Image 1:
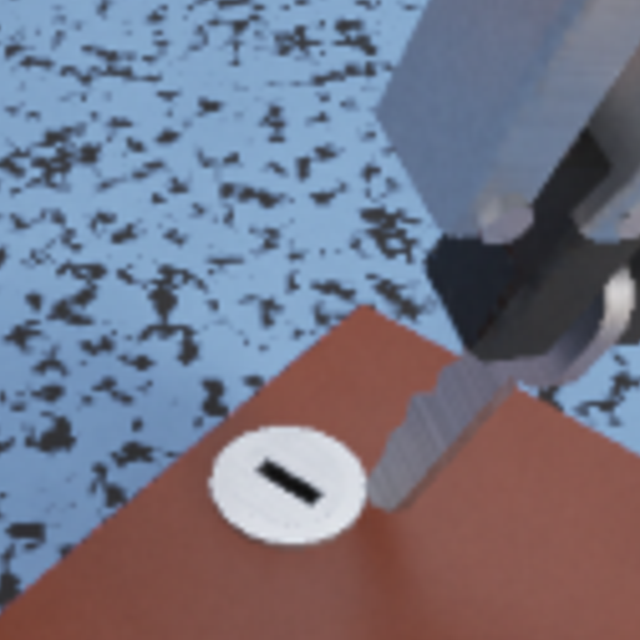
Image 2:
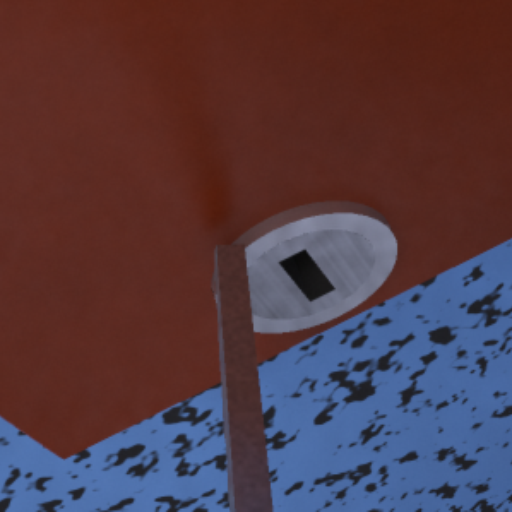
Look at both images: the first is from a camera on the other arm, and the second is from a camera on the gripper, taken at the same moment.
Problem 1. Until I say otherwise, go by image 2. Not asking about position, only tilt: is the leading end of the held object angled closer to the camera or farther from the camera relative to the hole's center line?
farther

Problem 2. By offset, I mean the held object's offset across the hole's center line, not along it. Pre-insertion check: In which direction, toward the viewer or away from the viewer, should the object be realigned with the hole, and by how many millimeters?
Away from the viewer, 8.6 mm

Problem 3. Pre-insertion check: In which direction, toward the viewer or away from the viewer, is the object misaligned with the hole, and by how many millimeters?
Toward the viewer, 8.6 mm

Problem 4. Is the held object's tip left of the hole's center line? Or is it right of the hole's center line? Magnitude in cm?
0.71 cm left

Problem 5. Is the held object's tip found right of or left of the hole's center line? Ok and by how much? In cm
0.71 cm left

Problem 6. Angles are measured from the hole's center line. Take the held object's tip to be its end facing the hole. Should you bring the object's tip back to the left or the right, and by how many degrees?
The left, 8°

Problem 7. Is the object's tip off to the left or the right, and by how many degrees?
The right, 8°

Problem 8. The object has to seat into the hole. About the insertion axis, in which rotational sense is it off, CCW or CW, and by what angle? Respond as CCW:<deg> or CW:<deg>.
CW:27

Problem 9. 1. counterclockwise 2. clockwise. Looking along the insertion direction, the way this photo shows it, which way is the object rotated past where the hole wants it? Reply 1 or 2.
2

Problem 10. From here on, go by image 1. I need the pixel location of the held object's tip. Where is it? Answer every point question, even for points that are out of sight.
(375, 493)

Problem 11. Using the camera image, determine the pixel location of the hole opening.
(288, 482)

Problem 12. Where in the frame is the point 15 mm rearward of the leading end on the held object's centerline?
(427, 430)

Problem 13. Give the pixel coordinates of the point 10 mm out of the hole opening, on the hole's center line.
(293, 428)

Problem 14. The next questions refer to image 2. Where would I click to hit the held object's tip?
(228, 261)

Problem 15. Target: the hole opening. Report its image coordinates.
(307, 275)

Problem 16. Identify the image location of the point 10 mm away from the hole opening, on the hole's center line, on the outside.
(341, 363)

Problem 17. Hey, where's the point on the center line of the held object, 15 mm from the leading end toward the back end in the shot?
(238, 379)

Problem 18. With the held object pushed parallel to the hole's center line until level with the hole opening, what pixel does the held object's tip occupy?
(226, 254)

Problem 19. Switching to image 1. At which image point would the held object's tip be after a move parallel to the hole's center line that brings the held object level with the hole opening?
(374, 497)

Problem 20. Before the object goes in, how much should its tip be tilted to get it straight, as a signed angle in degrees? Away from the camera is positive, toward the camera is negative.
-6°

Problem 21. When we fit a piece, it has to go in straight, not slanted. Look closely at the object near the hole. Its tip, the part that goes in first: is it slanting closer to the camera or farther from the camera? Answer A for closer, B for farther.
B
